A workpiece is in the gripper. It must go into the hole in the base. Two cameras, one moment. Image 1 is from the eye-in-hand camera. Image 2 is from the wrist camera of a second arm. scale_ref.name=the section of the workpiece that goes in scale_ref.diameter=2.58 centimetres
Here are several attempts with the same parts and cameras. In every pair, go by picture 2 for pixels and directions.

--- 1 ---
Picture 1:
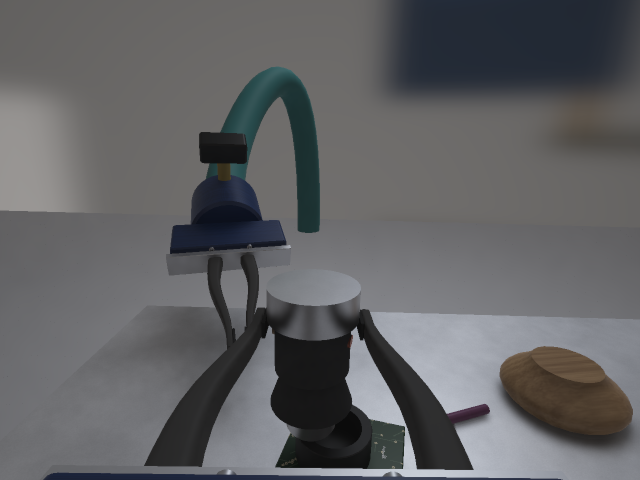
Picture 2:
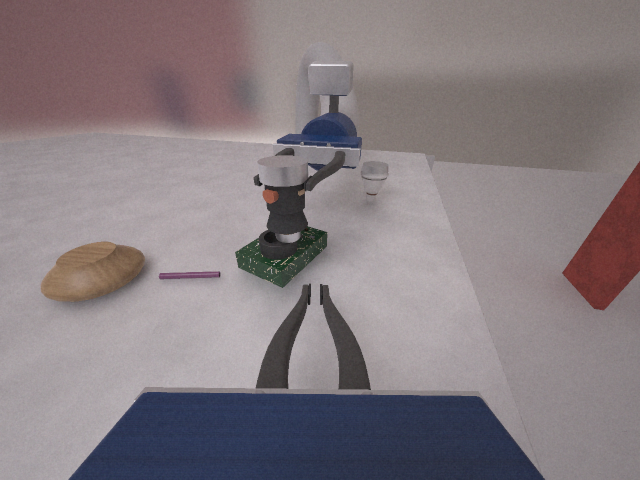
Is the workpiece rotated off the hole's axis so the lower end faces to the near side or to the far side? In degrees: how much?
0°

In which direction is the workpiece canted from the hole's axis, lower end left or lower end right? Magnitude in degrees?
0°
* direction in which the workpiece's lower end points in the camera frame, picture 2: [-0.01, 0.85, 0.52]
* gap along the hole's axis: 1.7 mm

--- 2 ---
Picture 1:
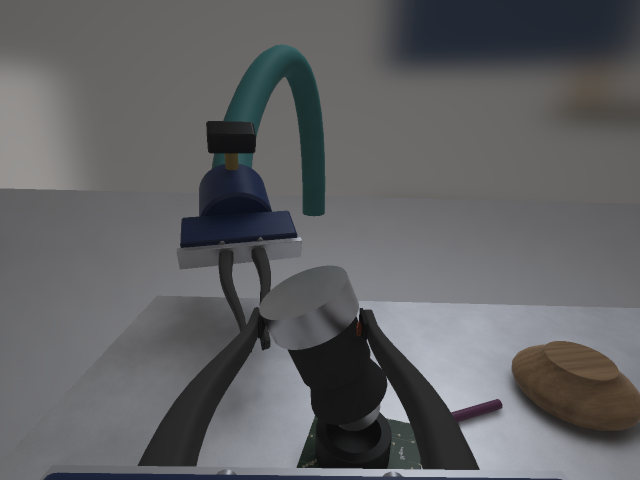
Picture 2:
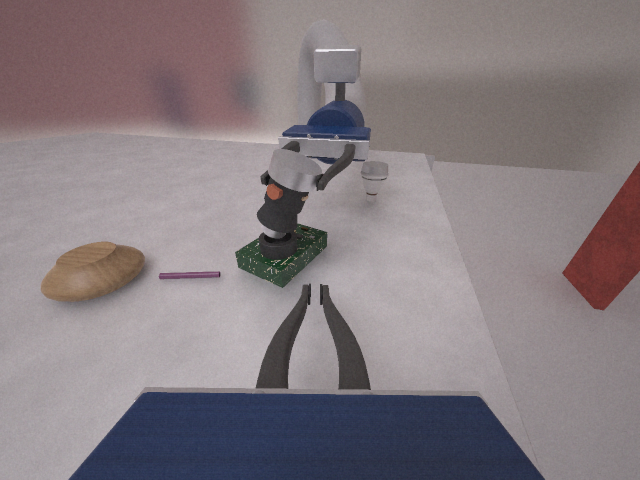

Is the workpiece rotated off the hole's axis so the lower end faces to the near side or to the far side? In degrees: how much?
far side, 10°

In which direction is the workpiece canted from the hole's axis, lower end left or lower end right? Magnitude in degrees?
left, 20°
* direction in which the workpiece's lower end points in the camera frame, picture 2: [-0.38, 0.74, 0.56]
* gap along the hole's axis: 8.6 mm

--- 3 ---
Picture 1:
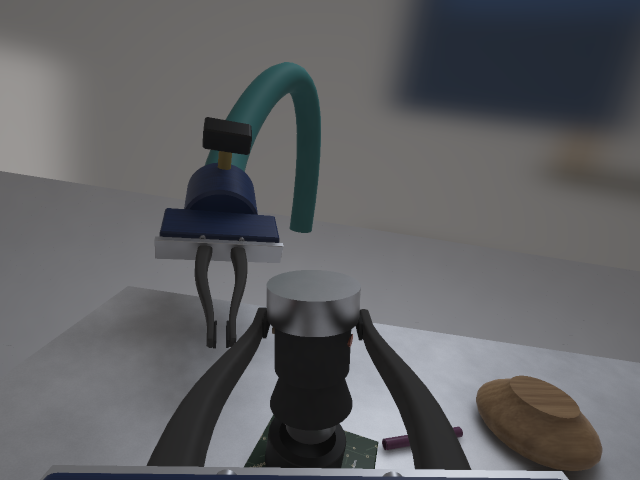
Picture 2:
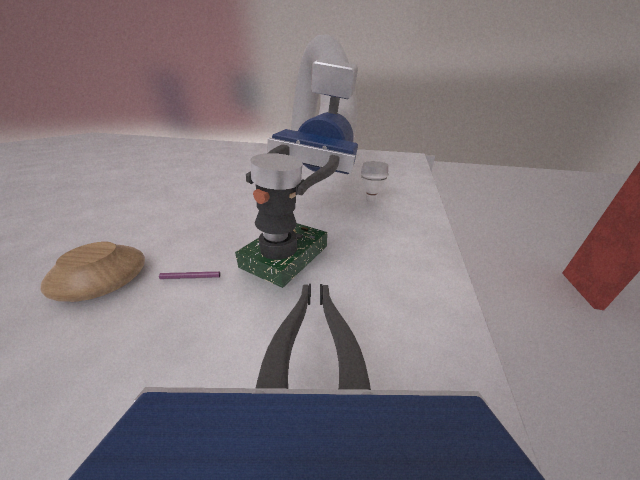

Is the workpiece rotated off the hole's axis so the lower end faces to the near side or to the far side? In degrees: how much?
far side, 6°

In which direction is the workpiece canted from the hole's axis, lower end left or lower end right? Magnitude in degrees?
left, 5°
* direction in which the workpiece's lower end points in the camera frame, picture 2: [-0.12, 0.80, 0.58]
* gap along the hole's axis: 3.0 mm

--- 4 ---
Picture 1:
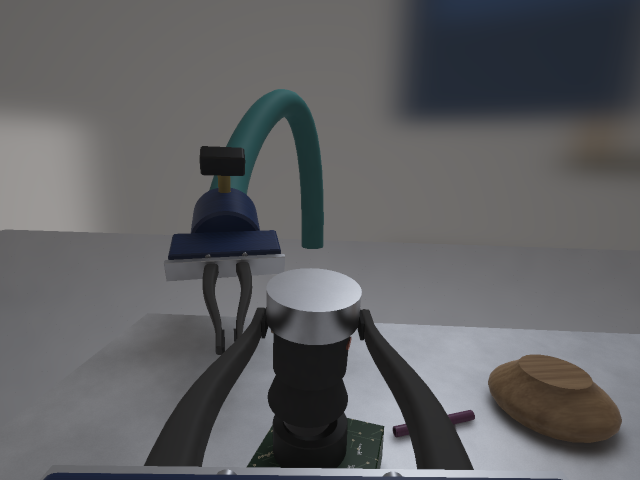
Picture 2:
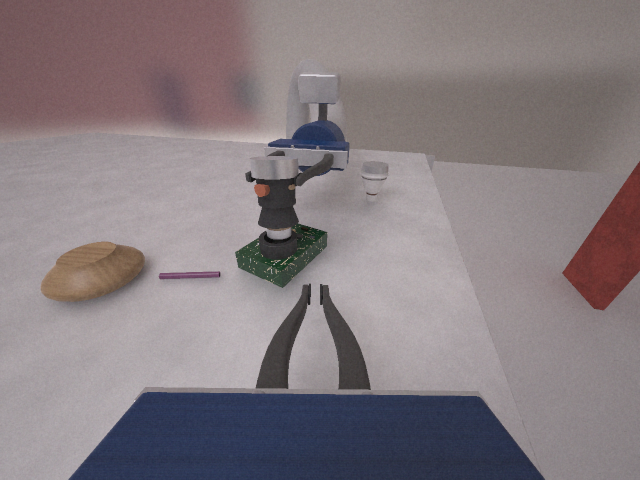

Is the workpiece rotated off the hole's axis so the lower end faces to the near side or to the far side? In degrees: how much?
near side, 7°

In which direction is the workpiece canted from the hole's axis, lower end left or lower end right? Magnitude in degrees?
left, 1°
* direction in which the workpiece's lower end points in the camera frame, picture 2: [-0.01, 0.92, 0.40]
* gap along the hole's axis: 1.8 mm

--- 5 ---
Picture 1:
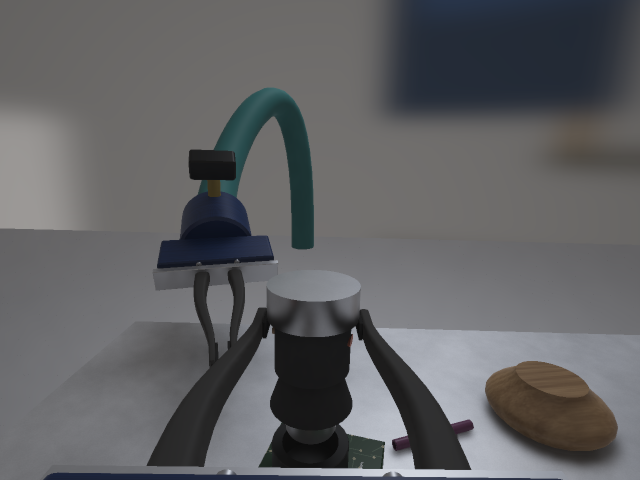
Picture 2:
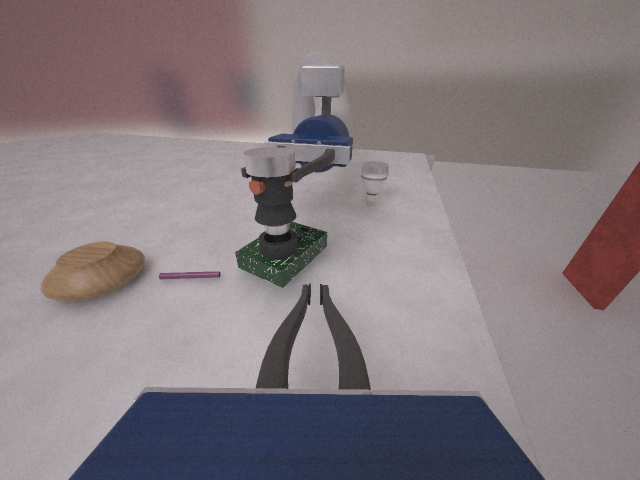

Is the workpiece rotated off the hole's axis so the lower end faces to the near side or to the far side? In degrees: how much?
0°

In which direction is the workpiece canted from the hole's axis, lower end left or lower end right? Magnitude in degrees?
0°
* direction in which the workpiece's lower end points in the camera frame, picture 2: [-0.01, 0.85, 0.52]
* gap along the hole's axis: 8.5 mm

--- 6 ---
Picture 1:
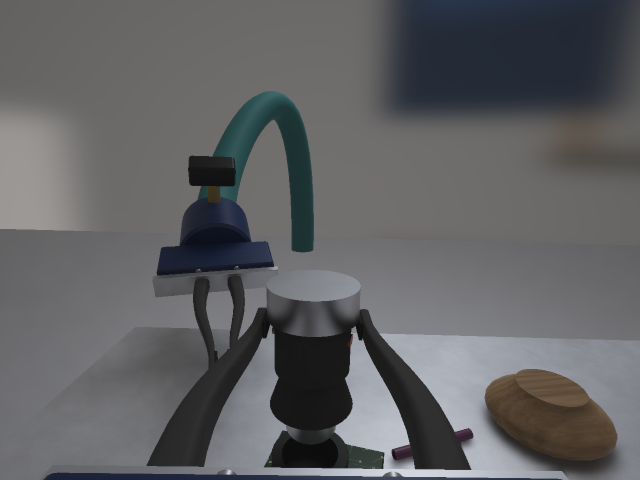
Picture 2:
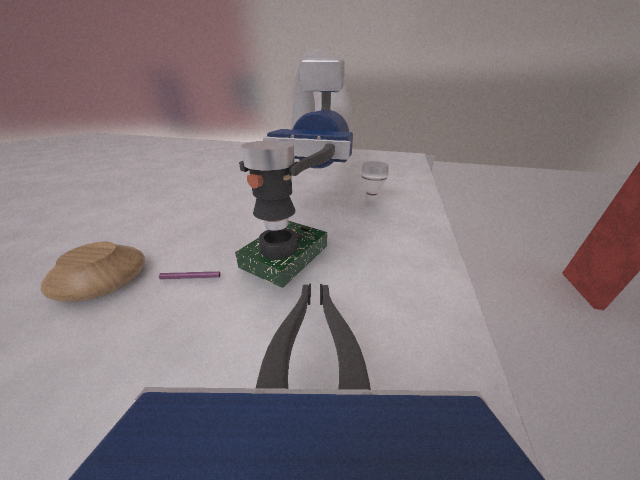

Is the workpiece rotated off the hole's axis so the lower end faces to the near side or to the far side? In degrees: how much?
0°

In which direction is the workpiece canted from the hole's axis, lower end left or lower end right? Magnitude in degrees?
0°
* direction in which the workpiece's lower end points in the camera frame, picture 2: [-0.01, 0.85, 0.52]
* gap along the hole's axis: 14.6 mm
